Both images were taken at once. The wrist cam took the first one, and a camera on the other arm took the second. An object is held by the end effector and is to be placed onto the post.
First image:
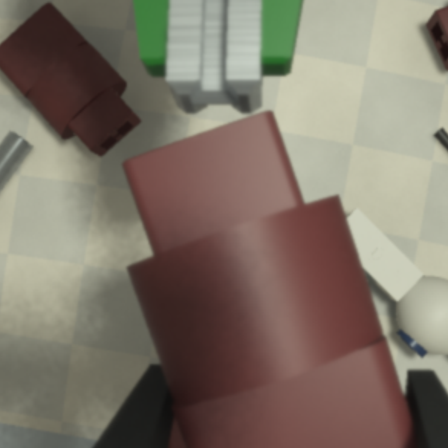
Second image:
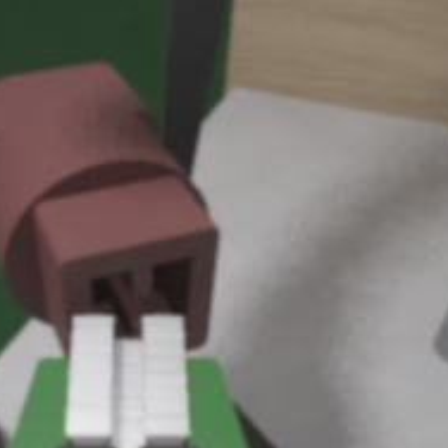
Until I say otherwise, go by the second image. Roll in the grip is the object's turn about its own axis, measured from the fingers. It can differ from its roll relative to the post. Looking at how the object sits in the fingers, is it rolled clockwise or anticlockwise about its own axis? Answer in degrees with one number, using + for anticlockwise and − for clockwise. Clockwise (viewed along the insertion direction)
-2
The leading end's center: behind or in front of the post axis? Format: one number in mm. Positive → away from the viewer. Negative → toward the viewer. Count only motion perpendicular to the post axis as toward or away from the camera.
0.8
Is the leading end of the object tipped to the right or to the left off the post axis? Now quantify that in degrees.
right, 20°
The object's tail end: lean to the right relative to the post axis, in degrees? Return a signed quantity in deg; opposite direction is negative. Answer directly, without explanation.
-20
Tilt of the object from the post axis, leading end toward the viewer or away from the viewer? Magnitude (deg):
toward, 9°
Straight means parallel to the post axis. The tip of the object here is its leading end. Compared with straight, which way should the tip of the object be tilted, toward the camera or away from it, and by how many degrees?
Away from the camera, 9°
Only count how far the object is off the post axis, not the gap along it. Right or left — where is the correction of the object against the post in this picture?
Left
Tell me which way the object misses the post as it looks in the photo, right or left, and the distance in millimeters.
Right, 2.4 millimeters
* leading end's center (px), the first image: x=202, y=143
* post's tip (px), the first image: x=216, y=104
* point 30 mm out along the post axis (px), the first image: x=212, y=264
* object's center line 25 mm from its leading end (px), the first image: x=246, y=270
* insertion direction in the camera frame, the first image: [0.02, -1.00, -0.08]
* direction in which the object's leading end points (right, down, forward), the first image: [-0.32, -0.92, -0.21]
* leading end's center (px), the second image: x=142, y=309
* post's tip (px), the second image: x=128, y=340
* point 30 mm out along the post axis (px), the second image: x=128, y=216
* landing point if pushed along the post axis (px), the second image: x=142, y=343
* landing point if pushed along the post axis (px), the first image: x=203, y=105
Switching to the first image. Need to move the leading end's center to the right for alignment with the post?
yes
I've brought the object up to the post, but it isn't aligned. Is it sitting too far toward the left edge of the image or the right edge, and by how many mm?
The left edge, 2.4 mm
